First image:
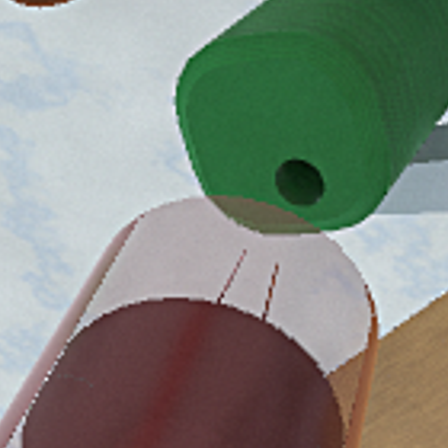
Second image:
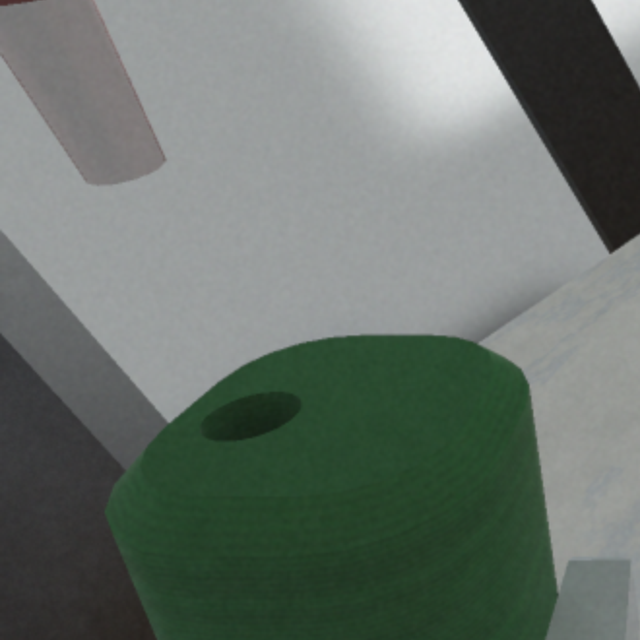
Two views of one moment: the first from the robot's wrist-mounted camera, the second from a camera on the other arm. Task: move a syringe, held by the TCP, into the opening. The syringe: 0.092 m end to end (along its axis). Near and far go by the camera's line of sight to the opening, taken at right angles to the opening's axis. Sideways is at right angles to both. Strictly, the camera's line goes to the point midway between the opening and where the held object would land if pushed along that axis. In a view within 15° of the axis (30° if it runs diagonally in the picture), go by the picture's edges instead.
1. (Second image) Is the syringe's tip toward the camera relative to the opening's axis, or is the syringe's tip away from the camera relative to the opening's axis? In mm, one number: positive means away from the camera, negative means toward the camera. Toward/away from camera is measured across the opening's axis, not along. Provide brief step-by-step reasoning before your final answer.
The second image: tip at (126, 169), opening at (251, 415)
The first image: tip at (259, 262), opening at (299, 183)
Let g be the gap along the axis, d the offset away from the second image's camera, and s the offset to the right in the second image
s ≈ -1.9 mm
In the second image it looks 12.9 mm out along the axis: 0.89 g + 0.46 d + 0.01 s = 12.9
In the first image it looks 7.5 mm out along the axis: 0.52 g + 0.86 d = 7.5
Solving: g = 14.6 mm, d = -0.1 mm
Final answer: -0.1
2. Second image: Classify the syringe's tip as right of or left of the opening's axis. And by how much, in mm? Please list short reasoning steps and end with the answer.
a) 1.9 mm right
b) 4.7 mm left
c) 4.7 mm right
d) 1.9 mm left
Tip at (126, 169), opening at (251, 415)
Gap along the axis ≈ 14.6 mm
Pushed straight in, it lands at (212, 427)
Its miss has a component of 41.2 px left
Scale that way ≈ 21.7 px/mm
Offset = 41.2 / 21.7 = 1.9 mm
Final answer: d
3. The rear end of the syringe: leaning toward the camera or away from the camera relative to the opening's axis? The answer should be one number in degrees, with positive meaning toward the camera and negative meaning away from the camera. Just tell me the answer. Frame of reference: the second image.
7
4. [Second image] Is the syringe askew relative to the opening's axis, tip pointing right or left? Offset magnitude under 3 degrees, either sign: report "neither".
Right
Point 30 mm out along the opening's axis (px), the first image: (166, 335)
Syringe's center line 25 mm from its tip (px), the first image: (196, 425)
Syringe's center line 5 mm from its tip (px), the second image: (69, 66)
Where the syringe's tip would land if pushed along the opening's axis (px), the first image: (315, 195)
